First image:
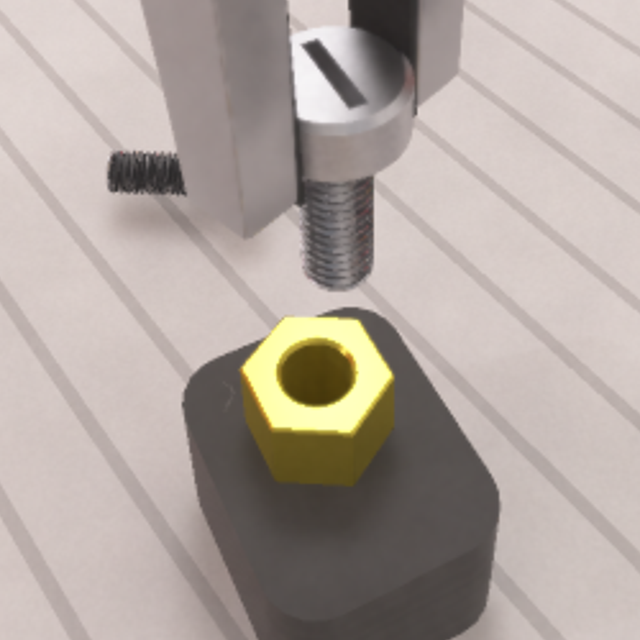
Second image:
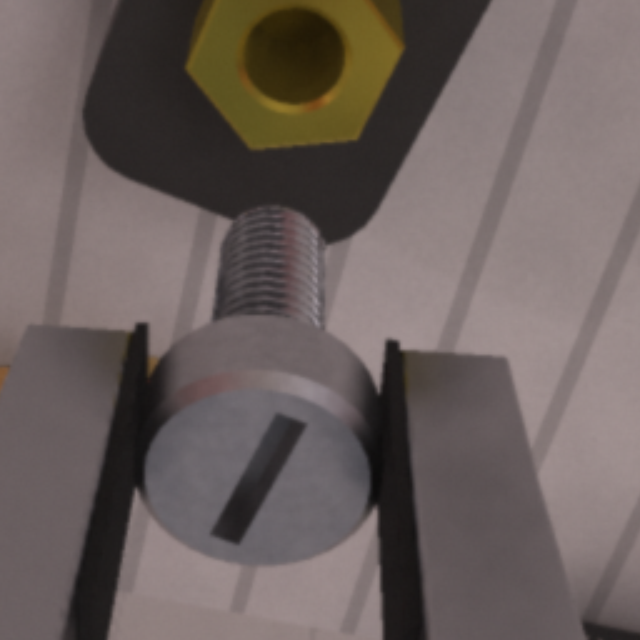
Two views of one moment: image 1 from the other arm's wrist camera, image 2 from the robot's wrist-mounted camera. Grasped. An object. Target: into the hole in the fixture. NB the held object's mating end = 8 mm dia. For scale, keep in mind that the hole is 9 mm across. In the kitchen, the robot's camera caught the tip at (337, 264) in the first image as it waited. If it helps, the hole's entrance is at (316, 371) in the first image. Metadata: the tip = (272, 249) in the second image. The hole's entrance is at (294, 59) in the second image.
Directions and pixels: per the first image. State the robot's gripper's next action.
Move the object 3 mm left and 4 mm to the far side. Then guide it straight in.
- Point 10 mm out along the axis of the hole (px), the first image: (314, 321)
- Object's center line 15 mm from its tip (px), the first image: (335, 167)
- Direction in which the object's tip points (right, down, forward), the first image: [0.04, 0.78, 0.62]
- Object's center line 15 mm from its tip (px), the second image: (265, 362)
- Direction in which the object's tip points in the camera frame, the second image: [0.05, -0.57, 0.82]
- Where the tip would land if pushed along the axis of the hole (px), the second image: (282, 109)
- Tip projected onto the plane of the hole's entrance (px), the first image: (340, 398)
